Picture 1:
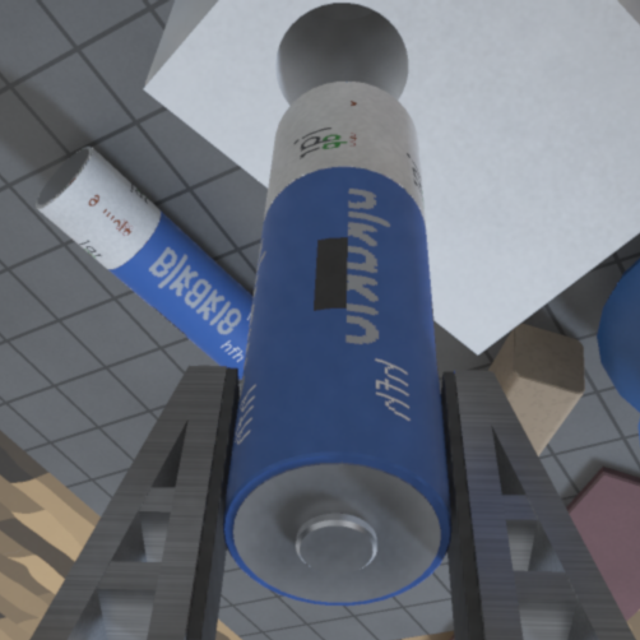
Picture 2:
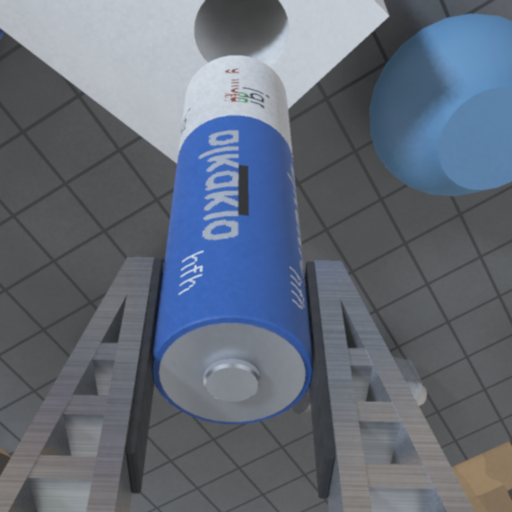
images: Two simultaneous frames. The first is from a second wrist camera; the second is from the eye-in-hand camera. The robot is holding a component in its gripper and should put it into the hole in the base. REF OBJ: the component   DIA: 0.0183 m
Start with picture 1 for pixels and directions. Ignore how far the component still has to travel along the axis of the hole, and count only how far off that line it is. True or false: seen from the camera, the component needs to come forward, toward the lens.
False
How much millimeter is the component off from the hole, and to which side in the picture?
0.8 mm to the right
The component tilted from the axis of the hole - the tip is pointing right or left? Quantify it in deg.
right, 0.2°
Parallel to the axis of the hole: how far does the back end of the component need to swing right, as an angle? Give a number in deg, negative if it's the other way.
0.2
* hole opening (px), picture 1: (342, 68)
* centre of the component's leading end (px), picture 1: (346, 148)
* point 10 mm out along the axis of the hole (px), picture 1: (341, 98)
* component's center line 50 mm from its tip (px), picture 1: (339, 411)
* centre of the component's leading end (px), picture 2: (235, 102)
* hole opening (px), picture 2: (241, 31)
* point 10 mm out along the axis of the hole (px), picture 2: (241, 52)
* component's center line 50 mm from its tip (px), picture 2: (233, 287)
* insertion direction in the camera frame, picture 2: [0.03, -0.65, 0.76]
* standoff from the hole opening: 27.9 mm
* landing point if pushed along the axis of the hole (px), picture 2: (237, 39)
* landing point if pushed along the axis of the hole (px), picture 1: (347, 57)
